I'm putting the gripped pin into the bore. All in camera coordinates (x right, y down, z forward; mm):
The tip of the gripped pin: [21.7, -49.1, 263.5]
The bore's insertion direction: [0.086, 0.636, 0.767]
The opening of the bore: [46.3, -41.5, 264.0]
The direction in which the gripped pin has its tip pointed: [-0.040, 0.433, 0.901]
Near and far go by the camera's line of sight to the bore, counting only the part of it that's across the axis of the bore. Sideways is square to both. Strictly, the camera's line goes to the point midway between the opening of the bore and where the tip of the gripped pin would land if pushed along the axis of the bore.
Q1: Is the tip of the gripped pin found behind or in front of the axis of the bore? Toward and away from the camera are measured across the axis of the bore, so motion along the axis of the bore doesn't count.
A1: Behind
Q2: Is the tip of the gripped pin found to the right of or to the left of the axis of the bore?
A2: Left
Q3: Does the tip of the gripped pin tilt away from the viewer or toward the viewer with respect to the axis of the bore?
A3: Away
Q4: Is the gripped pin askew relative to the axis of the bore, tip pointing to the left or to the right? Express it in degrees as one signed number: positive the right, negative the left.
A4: -8
